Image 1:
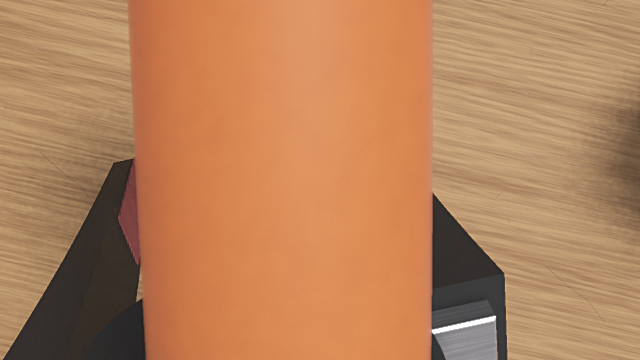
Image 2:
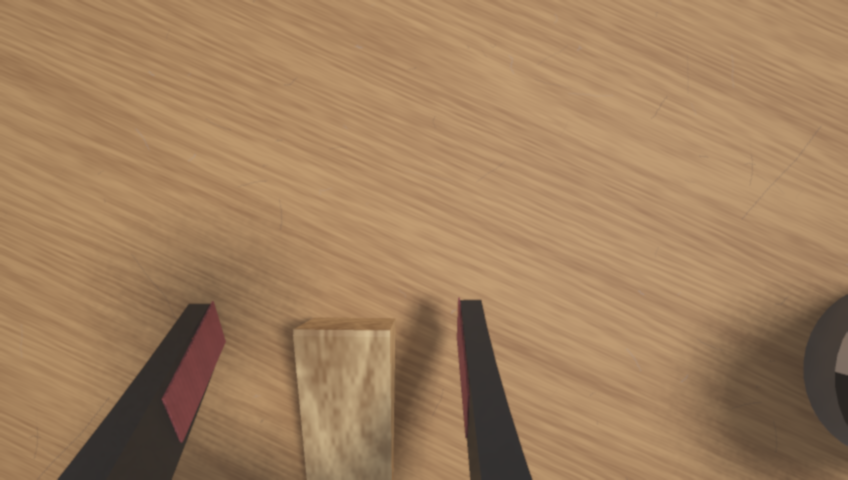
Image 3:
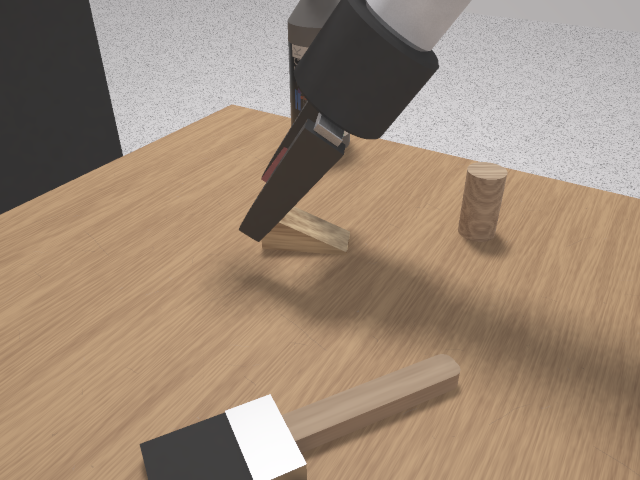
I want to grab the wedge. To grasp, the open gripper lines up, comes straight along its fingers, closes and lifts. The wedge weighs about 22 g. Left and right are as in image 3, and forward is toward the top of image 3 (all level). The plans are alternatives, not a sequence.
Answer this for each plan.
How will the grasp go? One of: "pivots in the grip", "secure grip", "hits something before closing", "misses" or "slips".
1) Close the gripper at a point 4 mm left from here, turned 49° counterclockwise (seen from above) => slips
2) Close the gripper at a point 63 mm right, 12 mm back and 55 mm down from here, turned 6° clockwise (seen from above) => hits something before closing
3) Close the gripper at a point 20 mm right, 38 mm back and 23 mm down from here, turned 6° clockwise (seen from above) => hits something before closing
